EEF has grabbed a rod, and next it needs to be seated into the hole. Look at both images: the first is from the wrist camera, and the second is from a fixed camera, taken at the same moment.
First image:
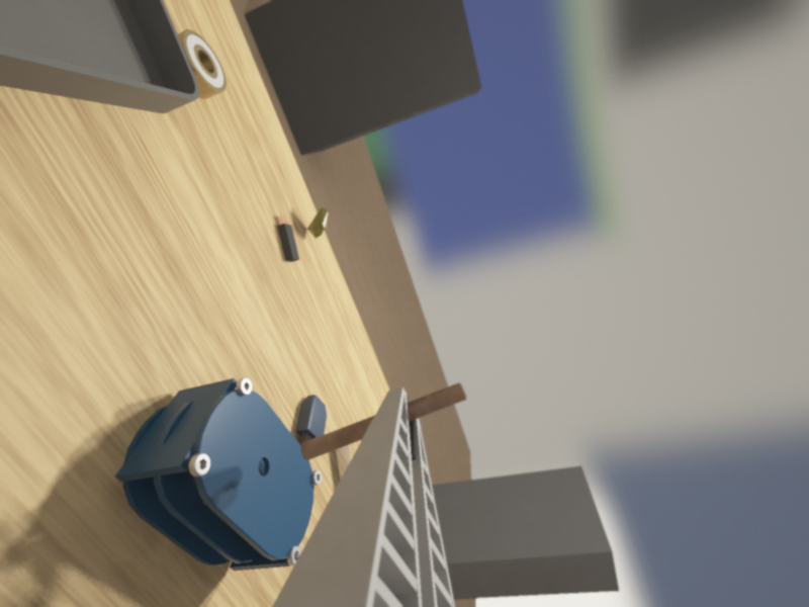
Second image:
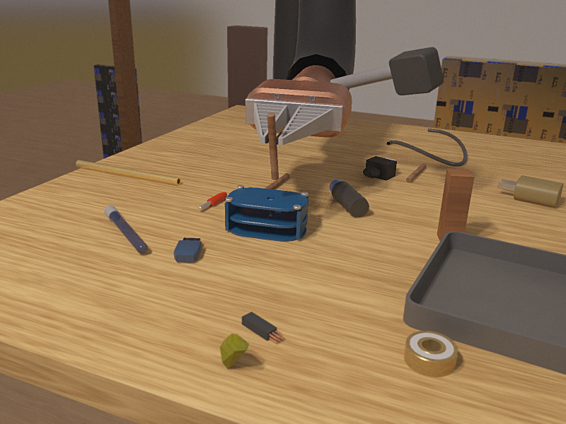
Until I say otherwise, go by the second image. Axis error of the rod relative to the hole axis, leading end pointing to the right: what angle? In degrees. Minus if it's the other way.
4
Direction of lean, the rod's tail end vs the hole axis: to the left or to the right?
left
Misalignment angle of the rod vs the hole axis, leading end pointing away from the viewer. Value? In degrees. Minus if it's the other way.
14
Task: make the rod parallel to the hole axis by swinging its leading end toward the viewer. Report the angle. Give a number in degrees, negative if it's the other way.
14
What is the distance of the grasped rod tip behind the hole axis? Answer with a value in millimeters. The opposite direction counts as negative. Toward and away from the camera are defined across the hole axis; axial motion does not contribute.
-1.5
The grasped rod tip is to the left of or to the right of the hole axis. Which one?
right
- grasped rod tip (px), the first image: (304, 451)
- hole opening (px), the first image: (264, 466)
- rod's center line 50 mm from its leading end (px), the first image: (434, 402)
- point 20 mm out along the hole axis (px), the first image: (311, 459)
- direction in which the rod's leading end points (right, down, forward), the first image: [-0.93, 0.36, 0.02]
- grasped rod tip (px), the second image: (275, 178)
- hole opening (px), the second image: (270, 198)
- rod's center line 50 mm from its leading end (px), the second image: (271, 126)
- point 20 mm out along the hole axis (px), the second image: (271, 176)
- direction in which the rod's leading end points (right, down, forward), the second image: [0.05, 0.79, 0.61]
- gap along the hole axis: 19.0 mm
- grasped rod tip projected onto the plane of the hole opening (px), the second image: (274, 198)
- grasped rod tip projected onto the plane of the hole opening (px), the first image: (259, 459)
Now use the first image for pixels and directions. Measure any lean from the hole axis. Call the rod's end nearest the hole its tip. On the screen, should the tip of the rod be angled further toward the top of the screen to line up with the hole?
Yes
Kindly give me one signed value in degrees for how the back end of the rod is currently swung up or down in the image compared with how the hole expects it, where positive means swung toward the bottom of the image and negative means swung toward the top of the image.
-11°
